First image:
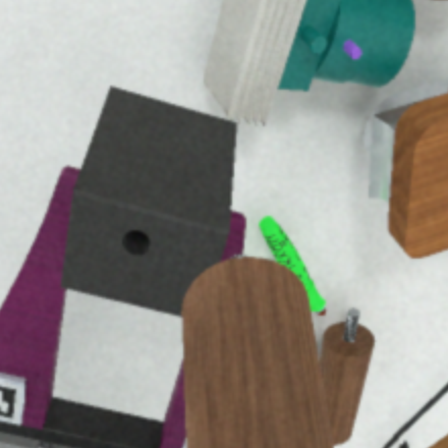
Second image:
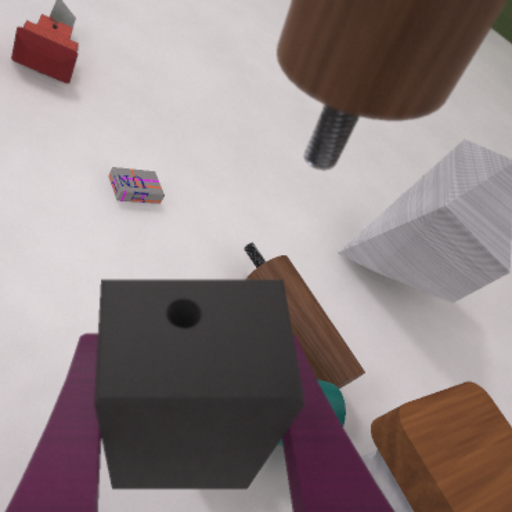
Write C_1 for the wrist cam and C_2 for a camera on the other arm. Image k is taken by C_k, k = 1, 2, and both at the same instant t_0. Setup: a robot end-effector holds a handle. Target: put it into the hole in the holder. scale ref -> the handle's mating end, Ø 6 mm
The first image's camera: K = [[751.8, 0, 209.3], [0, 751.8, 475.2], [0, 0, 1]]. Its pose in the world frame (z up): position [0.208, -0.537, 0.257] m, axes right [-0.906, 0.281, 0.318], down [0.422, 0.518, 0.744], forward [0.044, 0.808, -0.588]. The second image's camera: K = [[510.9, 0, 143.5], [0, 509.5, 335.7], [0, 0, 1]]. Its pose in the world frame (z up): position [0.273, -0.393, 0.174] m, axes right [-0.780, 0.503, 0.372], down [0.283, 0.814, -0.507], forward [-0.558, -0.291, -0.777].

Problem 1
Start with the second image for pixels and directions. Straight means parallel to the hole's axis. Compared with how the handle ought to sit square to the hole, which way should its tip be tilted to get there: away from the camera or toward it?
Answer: Away from the camera

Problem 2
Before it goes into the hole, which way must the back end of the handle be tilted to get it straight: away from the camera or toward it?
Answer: The back end must be tilted 2° toward the camera.

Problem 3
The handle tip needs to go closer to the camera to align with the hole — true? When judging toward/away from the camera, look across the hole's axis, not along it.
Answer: yes

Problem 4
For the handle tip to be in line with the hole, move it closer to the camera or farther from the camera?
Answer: closer

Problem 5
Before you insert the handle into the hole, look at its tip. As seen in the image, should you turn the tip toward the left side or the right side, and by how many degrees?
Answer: The right side, 4 degrees

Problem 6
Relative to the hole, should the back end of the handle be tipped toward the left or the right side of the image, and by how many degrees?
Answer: Toward the left side, 4 degrees

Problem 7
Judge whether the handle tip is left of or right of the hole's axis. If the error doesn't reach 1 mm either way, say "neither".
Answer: right

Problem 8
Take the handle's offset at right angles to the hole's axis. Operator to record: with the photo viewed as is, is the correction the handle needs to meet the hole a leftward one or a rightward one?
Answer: Leftward
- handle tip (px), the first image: (241, 265)
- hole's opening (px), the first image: (136, 243)
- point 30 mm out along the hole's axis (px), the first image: (120, 316)
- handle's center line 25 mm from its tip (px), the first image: (248, 338)
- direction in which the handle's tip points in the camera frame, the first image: [-0.03, -0.75, 0.66]
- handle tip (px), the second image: (319, 159)
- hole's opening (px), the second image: (183, 313)
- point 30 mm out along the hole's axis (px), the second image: (197, 202)
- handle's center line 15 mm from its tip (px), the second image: (357, 77)
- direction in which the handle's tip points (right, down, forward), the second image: [-0.08, 0.53, 0.85]
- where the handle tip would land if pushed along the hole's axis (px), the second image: (286, 250)
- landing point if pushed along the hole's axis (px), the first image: (243, 208)
